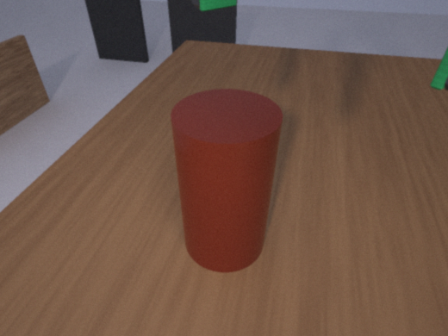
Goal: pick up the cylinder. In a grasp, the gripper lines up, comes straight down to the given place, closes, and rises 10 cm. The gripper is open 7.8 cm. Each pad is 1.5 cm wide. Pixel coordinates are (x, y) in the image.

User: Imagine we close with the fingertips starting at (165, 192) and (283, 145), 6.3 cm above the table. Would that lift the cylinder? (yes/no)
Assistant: yes
